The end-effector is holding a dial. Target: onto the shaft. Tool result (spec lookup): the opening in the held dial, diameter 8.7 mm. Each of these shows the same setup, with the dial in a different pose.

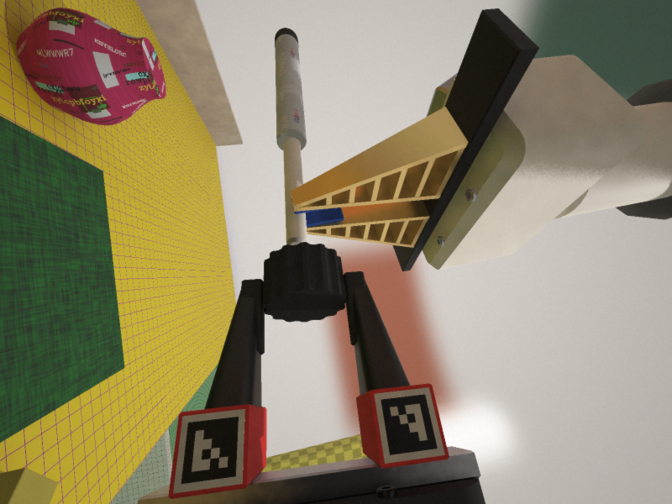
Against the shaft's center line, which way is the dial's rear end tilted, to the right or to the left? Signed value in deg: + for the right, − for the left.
0
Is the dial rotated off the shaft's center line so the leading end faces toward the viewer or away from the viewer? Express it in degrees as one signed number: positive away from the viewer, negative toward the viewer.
+4
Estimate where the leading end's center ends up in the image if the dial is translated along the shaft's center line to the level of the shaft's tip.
[301, 245]
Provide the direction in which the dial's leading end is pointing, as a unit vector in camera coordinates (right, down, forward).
[-0.11, -0.83, 0.55]

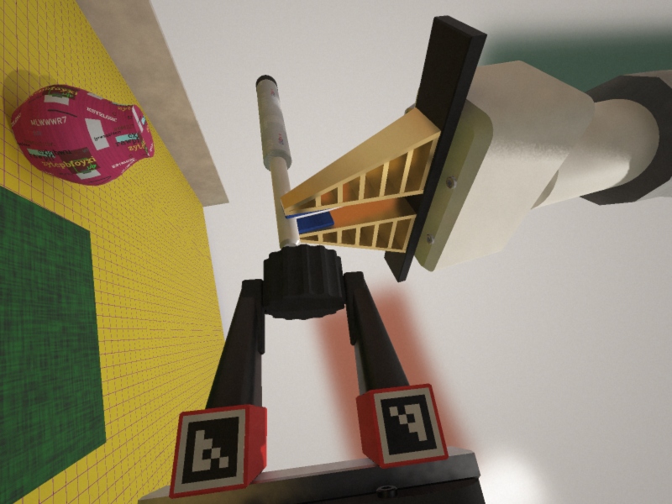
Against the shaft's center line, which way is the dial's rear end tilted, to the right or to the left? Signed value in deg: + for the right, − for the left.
-5
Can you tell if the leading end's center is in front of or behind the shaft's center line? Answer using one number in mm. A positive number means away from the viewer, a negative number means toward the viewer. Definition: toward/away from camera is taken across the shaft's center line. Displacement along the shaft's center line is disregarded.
0
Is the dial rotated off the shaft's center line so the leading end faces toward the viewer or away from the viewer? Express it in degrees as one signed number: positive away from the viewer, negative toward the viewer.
-10
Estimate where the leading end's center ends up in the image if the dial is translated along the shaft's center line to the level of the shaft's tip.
[299, 246]
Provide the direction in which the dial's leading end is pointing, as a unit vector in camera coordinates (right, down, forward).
[-0.11, -0.87, 0.48]

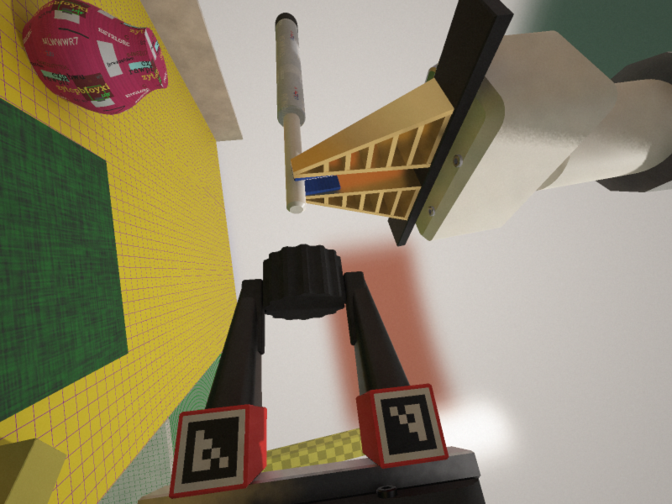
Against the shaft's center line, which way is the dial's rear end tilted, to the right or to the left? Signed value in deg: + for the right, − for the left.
0
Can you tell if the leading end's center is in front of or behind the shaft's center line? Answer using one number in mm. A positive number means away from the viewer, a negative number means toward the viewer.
-1
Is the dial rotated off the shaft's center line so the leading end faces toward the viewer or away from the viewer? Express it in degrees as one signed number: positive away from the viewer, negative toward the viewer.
0
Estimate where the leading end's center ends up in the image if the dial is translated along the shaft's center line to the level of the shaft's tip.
[299, 208]
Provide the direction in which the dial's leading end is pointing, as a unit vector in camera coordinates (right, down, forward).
[-0.11, -0.87, 0.48]

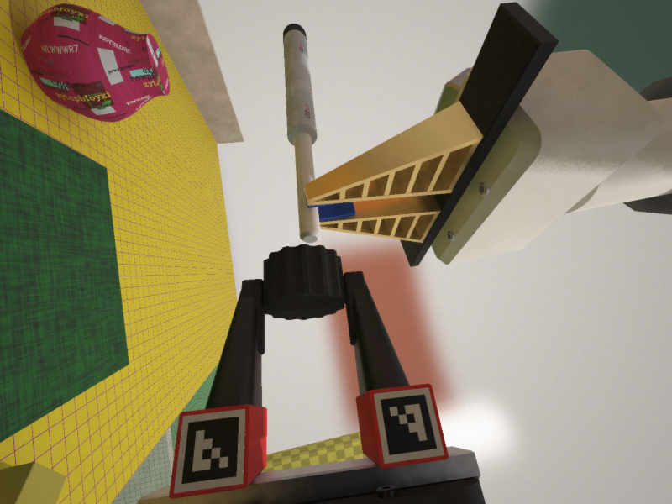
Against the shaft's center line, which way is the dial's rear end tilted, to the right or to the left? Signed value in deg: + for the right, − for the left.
0
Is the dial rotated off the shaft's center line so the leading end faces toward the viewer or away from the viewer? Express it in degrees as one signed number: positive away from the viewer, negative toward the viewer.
0
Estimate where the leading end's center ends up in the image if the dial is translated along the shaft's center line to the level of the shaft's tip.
[301, 240]
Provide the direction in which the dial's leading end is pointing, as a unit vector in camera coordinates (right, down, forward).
[-0.11, -0.87, 0.48]

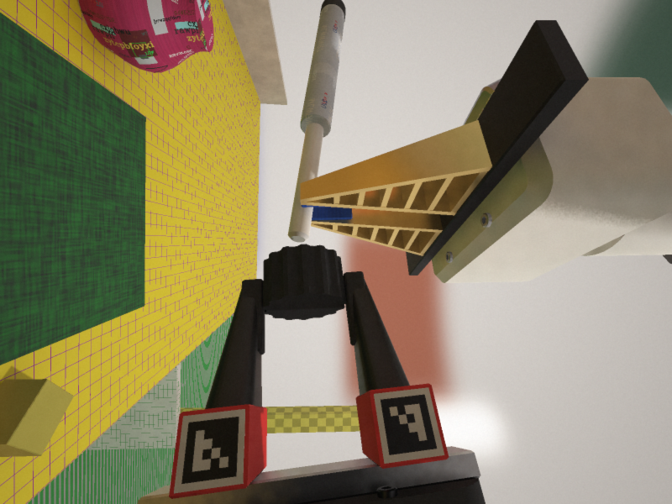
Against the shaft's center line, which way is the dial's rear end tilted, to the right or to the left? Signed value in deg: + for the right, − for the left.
+10
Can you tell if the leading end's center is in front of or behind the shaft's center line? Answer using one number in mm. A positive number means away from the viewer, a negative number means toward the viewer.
0
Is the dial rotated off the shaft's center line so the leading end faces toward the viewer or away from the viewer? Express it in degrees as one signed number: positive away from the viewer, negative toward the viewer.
+7
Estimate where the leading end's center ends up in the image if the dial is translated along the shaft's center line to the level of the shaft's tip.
[306, 240]
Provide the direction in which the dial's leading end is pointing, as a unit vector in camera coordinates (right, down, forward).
[-0.11, -0.87, 0.48]

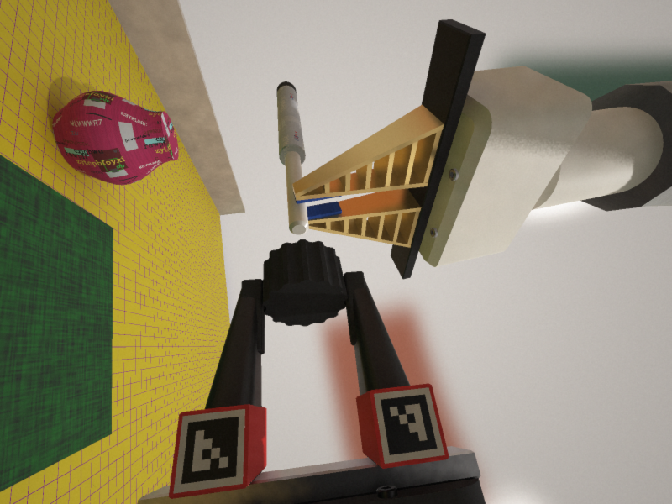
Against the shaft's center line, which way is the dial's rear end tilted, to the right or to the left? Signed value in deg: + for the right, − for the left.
0
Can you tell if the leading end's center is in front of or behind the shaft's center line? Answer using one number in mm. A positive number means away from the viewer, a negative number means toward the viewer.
+1
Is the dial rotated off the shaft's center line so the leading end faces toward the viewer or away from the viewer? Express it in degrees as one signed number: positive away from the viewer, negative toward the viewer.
0
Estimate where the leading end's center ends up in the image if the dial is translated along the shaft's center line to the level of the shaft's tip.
[299, 232]
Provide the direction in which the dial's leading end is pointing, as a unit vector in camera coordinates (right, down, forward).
[-0.14, -0.73, 0.67]

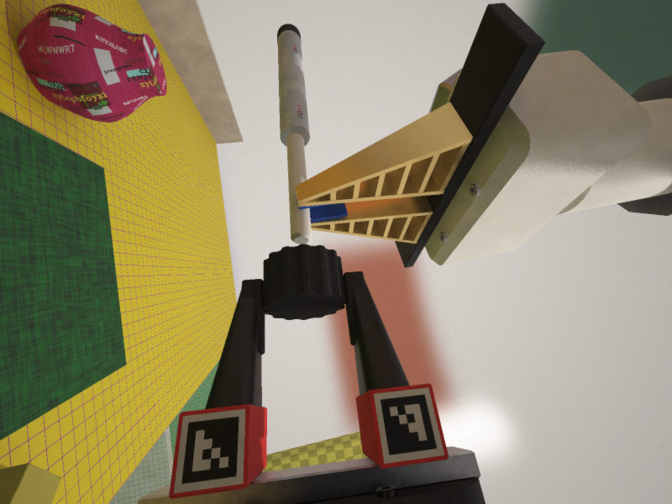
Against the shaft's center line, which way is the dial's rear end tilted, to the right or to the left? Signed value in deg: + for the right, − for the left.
0
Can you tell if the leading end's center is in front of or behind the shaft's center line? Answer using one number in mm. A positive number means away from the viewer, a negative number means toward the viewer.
0
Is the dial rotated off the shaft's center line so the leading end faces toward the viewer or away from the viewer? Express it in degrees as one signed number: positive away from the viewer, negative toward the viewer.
0
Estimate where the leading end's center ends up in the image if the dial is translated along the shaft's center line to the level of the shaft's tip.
[301, 240]
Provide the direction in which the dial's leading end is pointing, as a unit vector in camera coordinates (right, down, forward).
[-0.11, -0.87, 0.48]

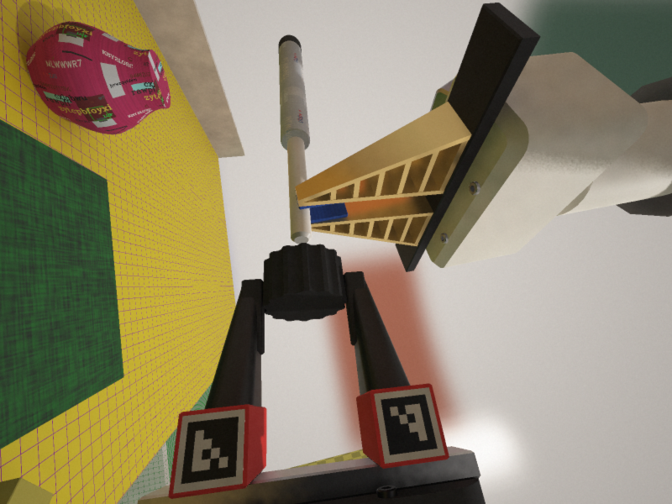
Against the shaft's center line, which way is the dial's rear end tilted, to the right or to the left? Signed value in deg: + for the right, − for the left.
0
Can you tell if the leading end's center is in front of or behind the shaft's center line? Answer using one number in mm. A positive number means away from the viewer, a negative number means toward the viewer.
+1
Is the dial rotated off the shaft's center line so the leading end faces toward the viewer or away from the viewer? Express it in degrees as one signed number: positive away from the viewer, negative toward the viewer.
0
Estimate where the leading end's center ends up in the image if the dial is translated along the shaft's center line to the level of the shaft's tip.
[301, 242]
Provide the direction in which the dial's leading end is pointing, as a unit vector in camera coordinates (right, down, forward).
[-0.11, -0.85, 0.52]
